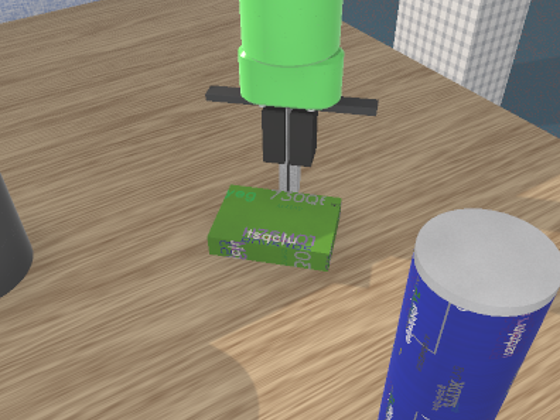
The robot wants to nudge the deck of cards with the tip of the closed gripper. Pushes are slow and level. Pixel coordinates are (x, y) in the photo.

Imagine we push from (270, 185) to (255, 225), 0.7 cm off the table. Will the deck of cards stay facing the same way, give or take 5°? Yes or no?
No
